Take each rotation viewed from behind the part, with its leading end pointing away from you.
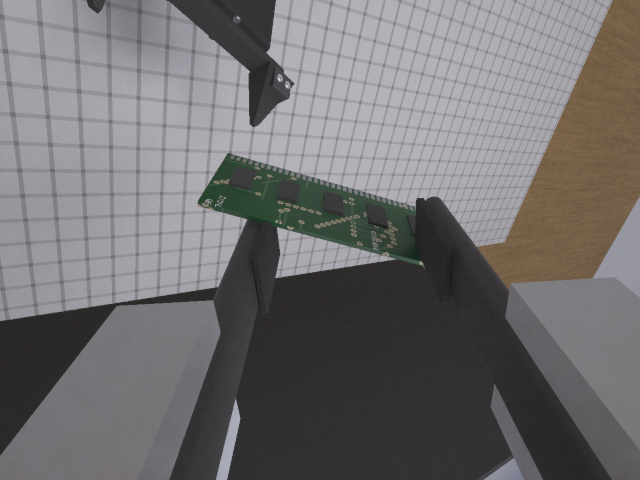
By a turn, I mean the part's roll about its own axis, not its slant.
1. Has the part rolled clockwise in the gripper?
yes
